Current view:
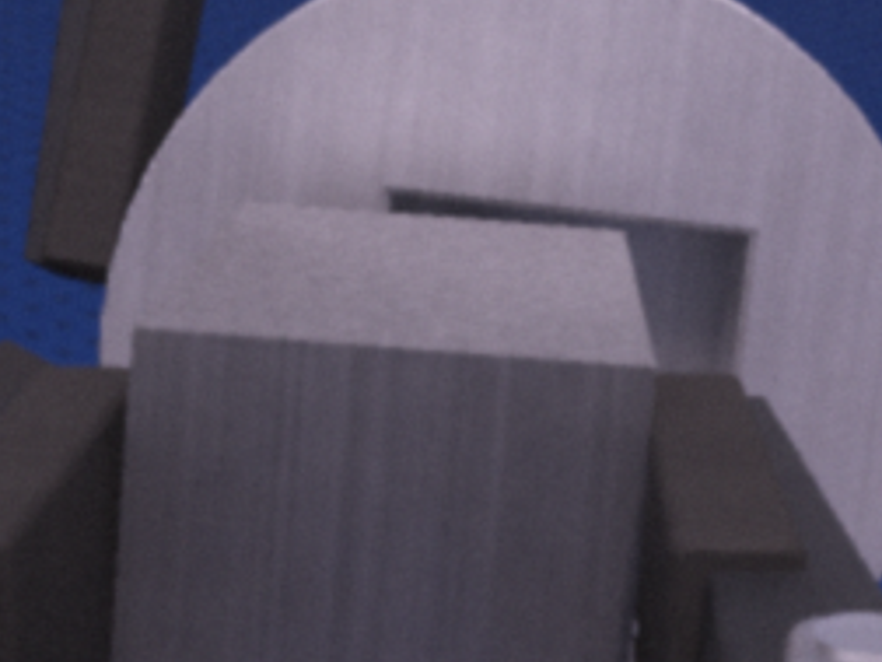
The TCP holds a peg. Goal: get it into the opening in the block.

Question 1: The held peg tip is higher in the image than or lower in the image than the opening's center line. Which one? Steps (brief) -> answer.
Tip at (420, 402), opening at (549, 392)
Gap along the axis ≈ 9.1 mm
Pushed straight in, it lands at (426, 375)
Its miss has a component of 17.8 px toward the top of the picture
Scale that way ≈ 11.84 px/mm
Offset = 17.8 / 11.84 = 1.5 mm
Final answer: higher
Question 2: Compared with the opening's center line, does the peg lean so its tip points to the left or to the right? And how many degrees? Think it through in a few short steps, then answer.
Tip at (420, 402)
30 mm back along its center line: (395, 514)
If it were straight, that would be at (395, 516)
The difference has a component of 0.3 px to the right
At about 15.43 px/mm, that's 0.3 / 15.43 = 0.0 mm
Its tail end leans asin(0.0 / 30) = 0° that way
Final answer: 0°
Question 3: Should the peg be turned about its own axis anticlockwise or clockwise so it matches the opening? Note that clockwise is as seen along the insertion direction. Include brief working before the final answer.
Across its tip, its midline runs from (232, 387) to (607, 416)
Matched to the opening, that would run from (232, 381) to (607, 423)
So it's rolled about 2° anticlockwise
Final answer: clockwise
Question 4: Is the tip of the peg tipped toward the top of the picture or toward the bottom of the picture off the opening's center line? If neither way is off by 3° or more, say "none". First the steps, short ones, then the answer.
Tip at (420, 402)
30 mm back along its center line: (395, 514)
If it were straight, that would be at (395, 516)
The difference has a component of 2.1 px toward the top of the picture
At about 15.05 px/mm, that's 2.1 / 15.05 = 0.1 mm
Its tail end leans asin(0.1 / 30) = 0° that way
Final answer: none
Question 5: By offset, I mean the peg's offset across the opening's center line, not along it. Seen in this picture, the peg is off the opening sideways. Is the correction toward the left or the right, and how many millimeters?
Toward the right, 10.2 mm
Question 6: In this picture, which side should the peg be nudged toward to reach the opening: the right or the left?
It should be nudged toward the right.
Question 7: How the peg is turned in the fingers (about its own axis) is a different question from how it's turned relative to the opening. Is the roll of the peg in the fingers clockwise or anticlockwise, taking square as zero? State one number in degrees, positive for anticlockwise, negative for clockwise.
-4
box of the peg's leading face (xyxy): [219, 201, 623, 599]
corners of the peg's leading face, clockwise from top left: (245, 201), (623, 231), (592, 599), (219, 571)
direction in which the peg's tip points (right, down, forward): [-0.02, -0.09, 1.00]
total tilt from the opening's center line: 0°
